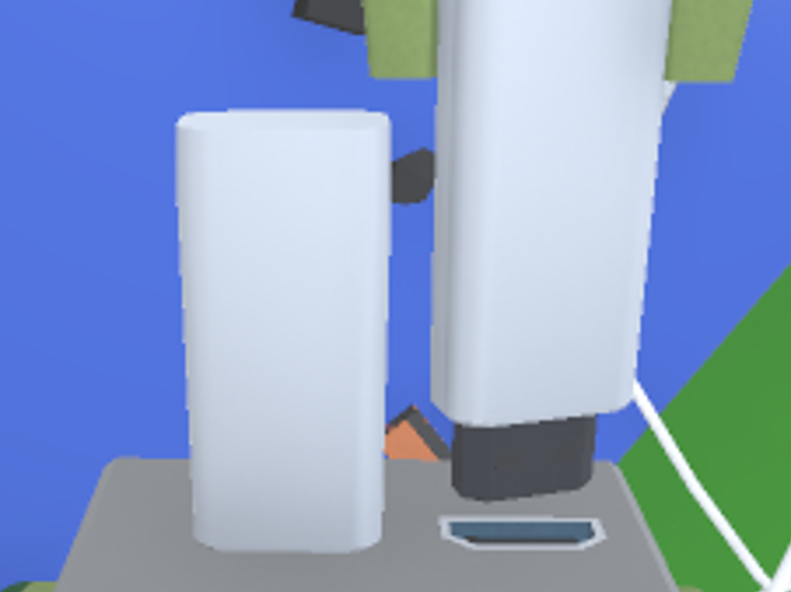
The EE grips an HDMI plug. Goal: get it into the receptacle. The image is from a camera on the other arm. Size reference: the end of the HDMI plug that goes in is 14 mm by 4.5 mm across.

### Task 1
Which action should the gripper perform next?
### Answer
Roll the HDMI plug 16° clockwise, as seen from its tail end. Then slide it straight in.
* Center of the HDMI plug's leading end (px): [525, 488]
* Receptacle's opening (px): [522, 533]
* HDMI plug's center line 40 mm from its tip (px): [551, 60]
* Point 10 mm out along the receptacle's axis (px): [530, 442]
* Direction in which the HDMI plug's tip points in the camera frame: [0.03, 0.89, 0.45]

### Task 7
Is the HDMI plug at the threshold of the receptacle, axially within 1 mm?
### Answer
No
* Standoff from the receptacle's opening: 5.1 mm
